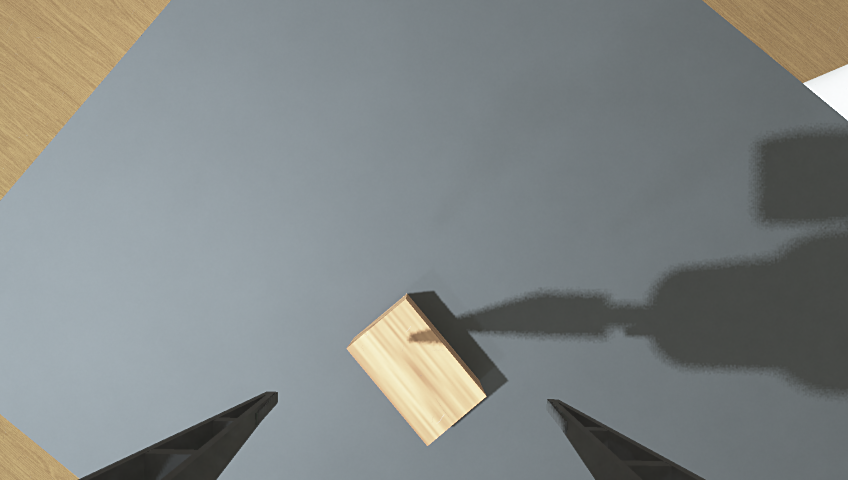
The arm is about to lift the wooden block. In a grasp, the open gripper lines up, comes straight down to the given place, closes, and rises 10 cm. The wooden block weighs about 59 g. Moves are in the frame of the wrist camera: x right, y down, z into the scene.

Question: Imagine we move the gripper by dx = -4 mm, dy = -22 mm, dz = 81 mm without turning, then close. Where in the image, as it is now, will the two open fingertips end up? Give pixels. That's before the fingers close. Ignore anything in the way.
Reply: (321, 307) and (497, 312)

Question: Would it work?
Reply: No

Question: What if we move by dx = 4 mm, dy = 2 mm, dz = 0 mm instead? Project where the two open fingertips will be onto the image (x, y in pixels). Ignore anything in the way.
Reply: (289, 403) and (557, 410)

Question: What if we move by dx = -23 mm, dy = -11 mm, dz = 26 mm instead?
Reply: (249, 352) and (479, 358)

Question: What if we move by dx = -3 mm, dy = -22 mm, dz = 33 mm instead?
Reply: (298, 324) and (518, 331)

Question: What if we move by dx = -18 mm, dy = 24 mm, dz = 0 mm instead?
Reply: (233, 457) and (502, 464)

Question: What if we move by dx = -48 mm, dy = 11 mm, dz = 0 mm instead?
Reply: (158, 424) and (428, 431)

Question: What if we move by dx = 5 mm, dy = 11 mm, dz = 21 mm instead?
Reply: (307, 403) and (542, 409)

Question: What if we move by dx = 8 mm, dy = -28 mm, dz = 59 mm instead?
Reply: (333, 303) and (526, 308)

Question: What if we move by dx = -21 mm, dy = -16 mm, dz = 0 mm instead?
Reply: (226, 358) and (495, 366)
